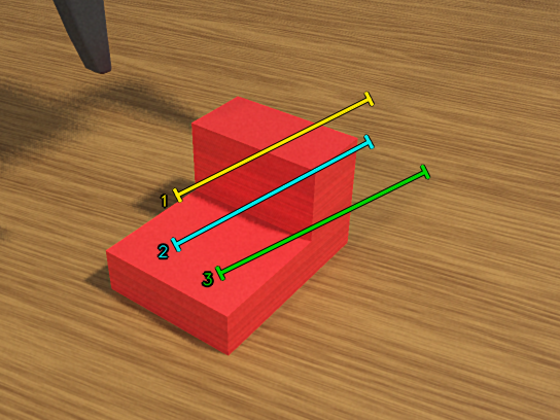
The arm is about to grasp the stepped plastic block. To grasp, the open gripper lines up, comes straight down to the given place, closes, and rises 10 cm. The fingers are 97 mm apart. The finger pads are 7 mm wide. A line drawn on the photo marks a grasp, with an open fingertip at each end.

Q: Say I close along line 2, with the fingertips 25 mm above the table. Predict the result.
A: It's held firmly, and lifts cleanly.
